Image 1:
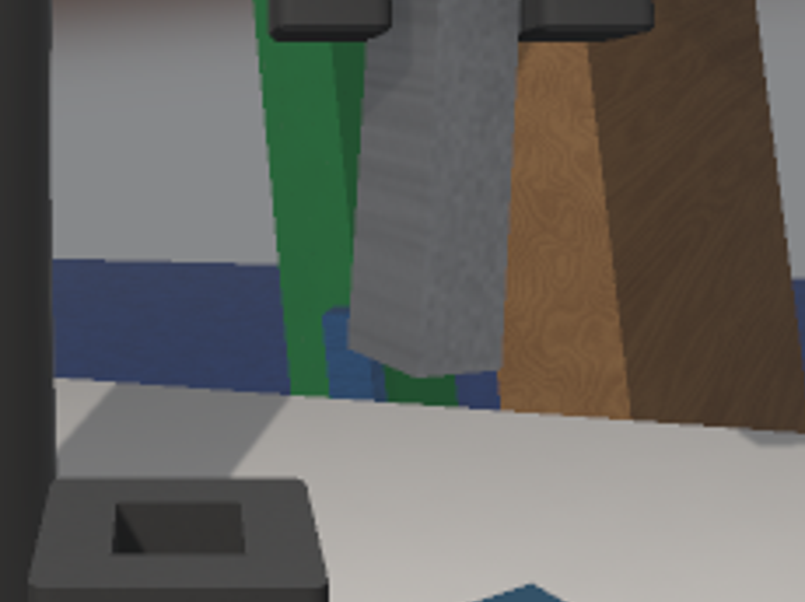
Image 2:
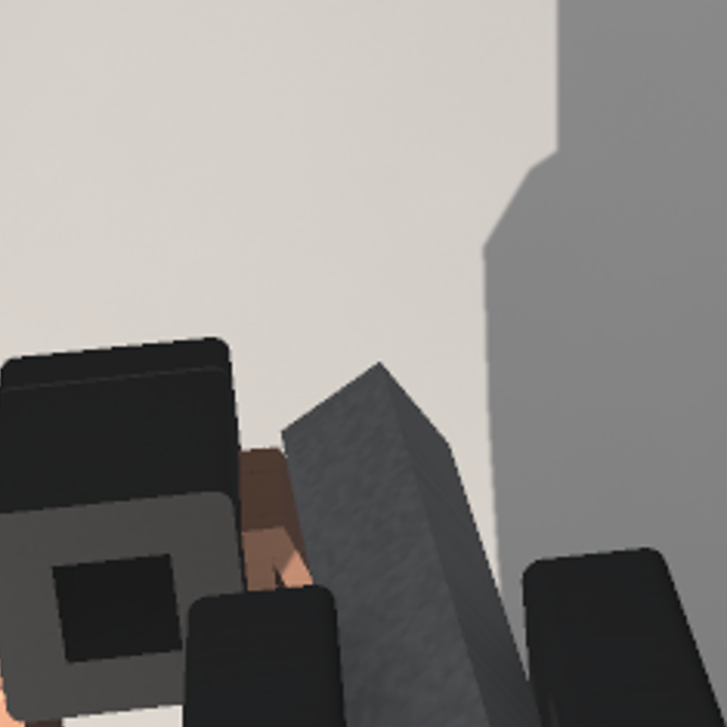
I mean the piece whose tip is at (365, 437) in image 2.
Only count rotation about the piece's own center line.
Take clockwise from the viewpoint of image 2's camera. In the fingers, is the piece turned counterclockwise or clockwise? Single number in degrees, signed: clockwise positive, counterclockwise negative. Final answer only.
-31
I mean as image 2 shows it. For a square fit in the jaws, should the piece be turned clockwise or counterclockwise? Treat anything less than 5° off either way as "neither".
clockwise
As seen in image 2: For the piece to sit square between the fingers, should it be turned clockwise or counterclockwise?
clockwise
